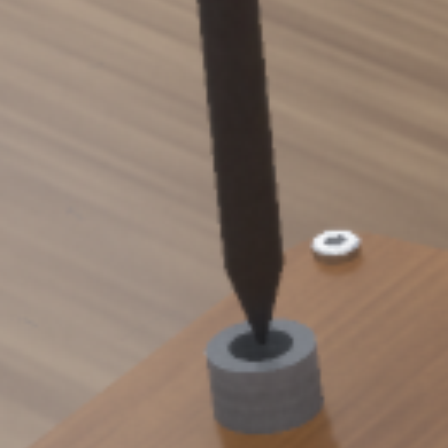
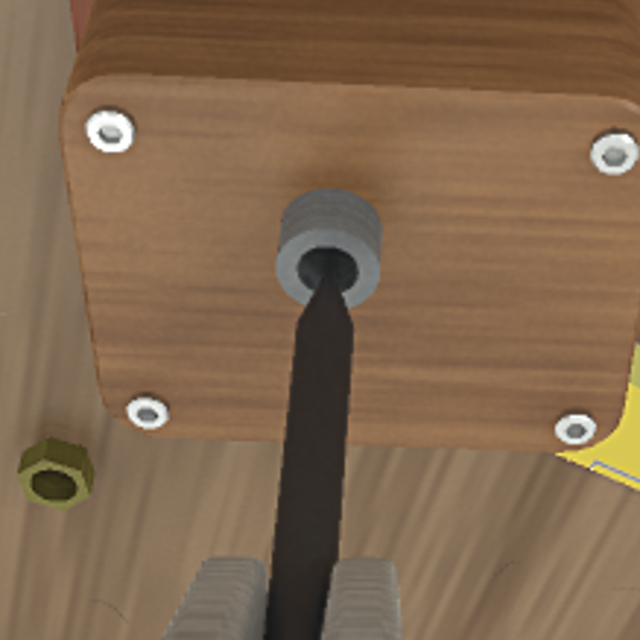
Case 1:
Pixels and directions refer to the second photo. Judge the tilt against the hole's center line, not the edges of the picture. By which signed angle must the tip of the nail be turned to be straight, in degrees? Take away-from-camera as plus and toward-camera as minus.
+1.6°
